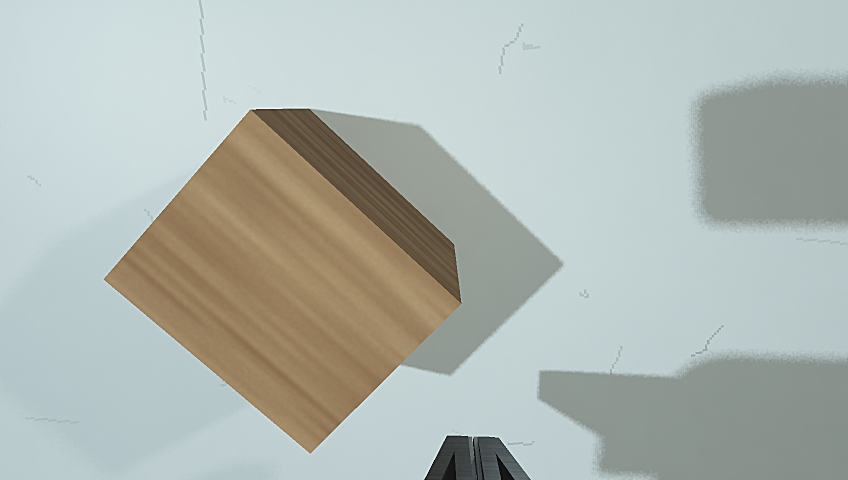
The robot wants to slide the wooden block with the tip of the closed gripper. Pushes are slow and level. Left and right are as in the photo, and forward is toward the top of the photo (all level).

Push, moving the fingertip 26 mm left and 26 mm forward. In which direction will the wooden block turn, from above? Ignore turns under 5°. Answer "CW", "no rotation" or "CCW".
no rotation
